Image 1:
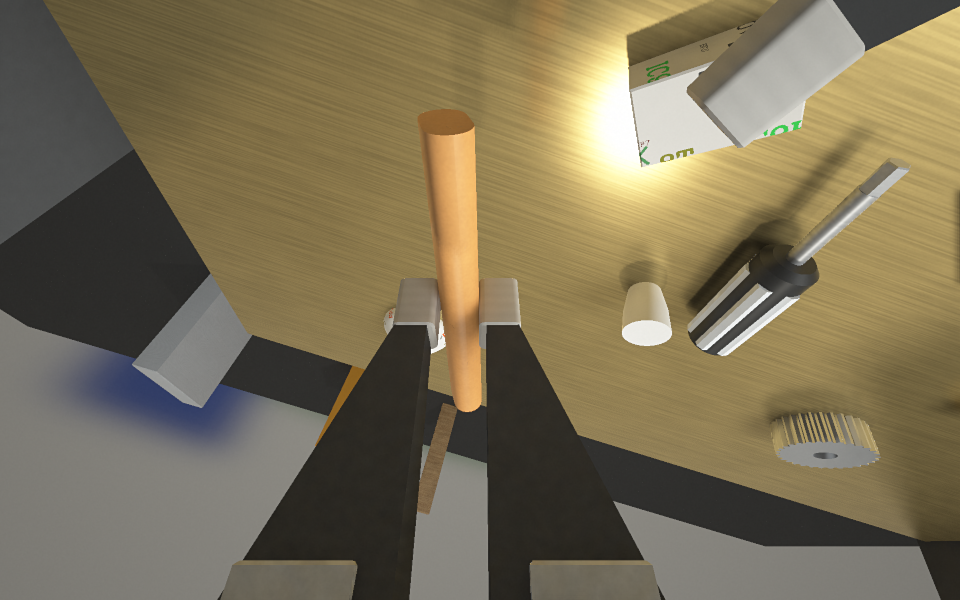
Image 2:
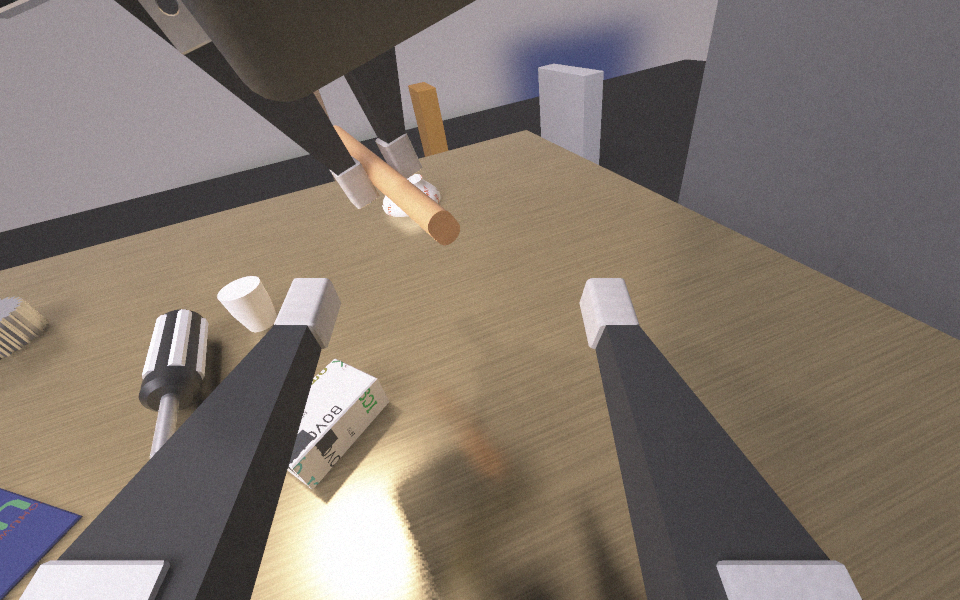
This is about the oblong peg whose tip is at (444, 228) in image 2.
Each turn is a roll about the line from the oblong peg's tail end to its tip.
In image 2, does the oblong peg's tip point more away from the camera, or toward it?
toward
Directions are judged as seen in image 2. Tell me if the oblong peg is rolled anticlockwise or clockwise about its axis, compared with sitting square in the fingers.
anticlockwise
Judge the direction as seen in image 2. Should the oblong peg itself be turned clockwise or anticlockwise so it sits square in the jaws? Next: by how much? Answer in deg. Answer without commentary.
clockwise, 15 degrees
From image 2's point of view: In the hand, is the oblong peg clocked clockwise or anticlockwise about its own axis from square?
anticlockwise
